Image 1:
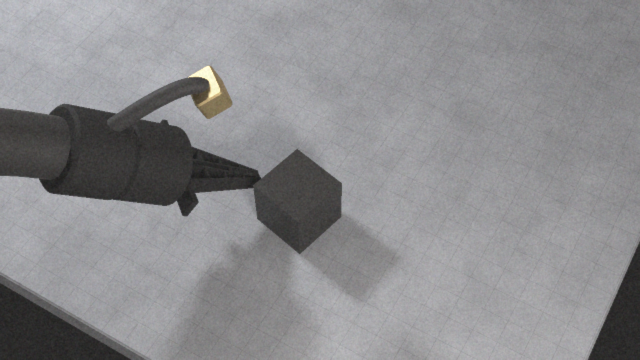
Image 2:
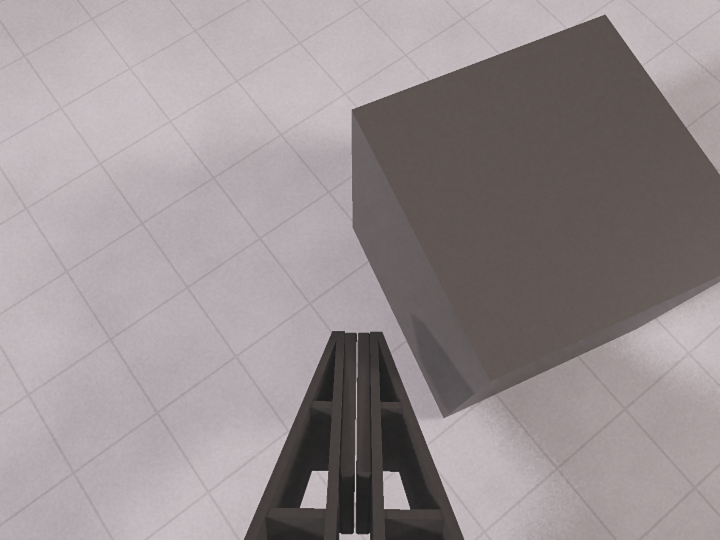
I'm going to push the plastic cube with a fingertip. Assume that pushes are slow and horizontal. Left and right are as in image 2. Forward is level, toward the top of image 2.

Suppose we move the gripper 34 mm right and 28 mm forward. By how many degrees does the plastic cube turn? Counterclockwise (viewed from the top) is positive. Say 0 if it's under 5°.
0
